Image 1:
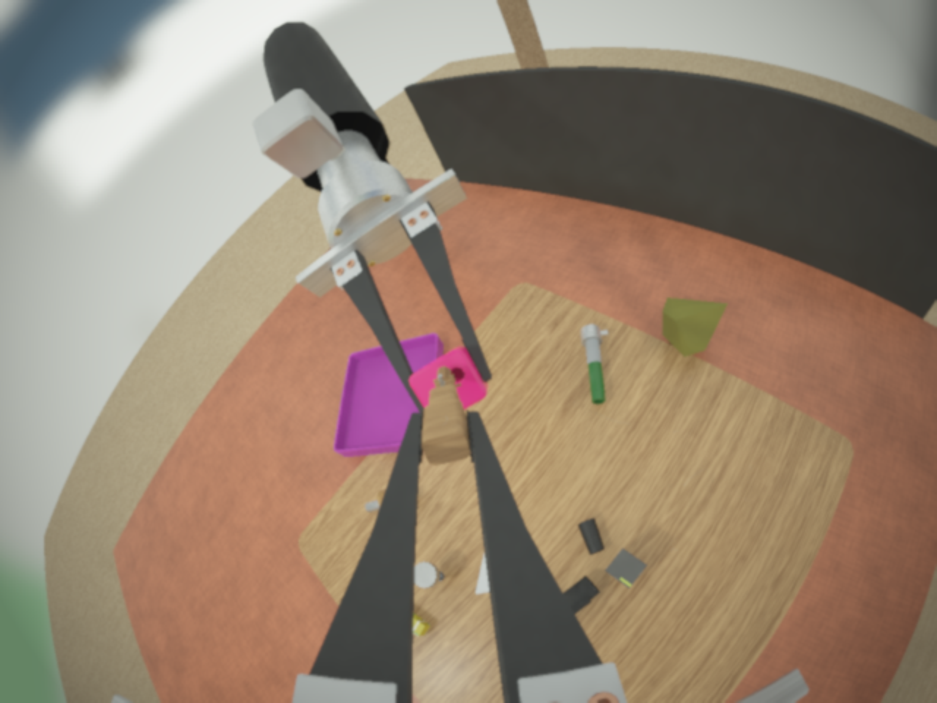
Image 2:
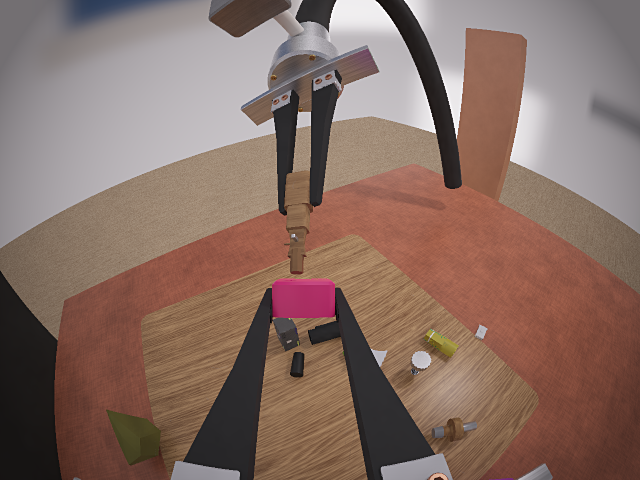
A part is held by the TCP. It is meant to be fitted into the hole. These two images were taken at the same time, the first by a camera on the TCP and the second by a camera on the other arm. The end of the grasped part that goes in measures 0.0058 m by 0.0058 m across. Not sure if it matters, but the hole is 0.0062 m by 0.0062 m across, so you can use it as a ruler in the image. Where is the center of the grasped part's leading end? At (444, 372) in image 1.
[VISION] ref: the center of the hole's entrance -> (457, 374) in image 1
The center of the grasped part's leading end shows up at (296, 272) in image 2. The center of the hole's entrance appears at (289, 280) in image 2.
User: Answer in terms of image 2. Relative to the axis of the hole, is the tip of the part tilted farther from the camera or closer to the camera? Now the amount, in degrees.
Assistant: Closer, 18.8 deg
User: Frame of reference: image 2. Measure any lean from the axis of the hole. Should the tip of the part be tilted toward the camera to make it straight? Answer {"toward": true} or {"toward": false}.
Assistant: {"toward": false}
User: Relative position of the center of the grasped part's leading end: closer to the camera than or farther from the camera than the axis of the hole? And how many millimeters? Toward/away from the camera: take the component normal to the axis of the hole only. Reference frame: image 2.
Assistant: Closer, 4.2 mm
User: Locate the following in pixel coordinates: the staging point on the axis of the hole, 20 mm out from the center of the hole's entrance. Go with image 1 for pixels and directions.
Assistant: (450, 383)
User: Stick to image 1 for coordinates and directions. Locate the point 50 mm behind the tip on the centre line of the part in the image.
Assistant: (446, 442)
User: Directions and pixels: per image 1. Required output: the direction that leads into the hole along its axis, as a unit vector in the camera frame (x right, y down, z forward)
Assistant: [0.09, -0.11, 0.99]
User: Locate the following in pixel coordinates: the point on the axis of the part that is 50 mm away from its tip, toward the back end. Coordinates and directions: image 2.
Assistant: (299, 183)
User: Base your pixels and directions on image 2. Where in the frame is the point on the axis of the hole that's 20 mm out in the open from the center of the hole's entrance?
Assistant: (289, 238)
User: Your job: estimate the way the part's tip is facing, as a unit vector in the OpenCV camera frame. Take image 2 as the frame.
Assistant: [0.01, 0.91, -0.41]
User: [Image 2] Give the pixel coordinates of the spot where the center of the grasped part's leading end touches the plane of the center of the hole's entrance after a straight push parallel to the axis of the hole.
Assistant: (296, 280)
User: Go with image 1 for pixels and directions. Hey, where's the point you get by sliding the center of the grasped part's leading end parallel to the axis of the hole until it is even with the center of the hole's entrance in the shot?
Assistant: (445, 370)
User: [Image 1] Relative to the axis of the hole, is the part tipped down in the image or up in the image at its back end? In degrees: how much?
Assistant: Down, 16.6 deg
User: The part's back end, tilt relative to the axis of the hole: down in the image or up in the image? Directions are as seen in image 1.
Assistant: Down
